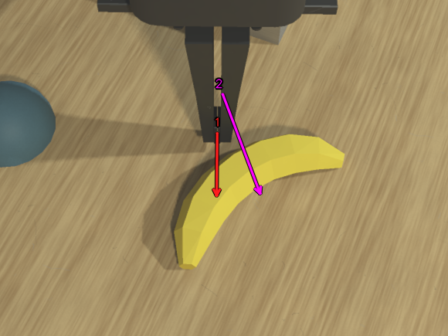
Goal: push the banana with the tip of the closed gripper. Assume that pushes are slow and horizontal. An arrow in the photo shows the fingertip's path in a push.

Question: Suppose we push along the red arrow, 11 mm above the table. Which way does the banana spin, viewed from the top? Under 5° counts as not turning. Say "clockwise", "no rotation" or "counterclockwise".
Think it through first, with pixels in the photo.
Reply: The push goes from (217, 133) to (216, 195).
In the photo, it goes mostly down.
The center of mass is at (247, 180).
The push's line passes left of the center of mass.
Pushing down, left of the center of mass, turns it counterclockwise.
Answer: counterclockwise
